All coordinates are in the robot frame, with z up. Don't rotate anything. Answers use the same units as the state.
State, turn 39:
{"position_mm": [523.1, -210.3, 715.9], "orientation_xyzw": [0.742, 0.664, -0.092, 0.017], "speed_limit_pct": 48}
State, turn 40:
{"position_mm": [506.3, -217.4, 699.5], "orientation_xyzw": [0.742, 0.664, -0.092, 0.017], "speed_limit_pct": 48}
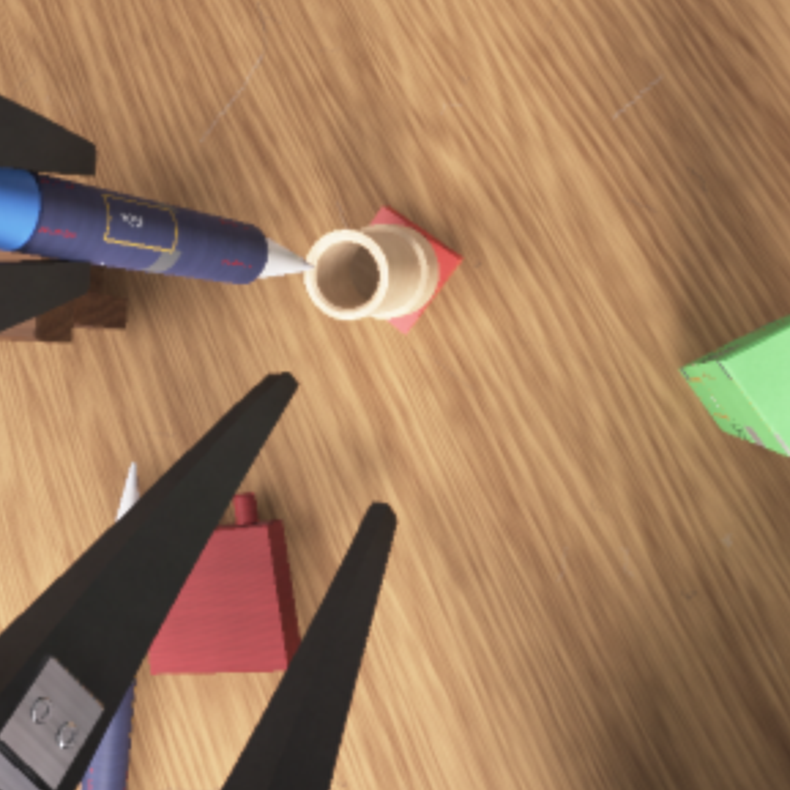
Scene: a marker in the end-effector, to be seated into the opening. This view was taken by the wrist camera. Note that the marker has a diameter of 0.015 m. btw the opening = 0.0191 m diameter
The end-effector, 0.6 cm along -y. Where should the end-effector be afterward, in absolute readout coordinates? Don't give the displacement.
[506.3, -223.4, 699.5]
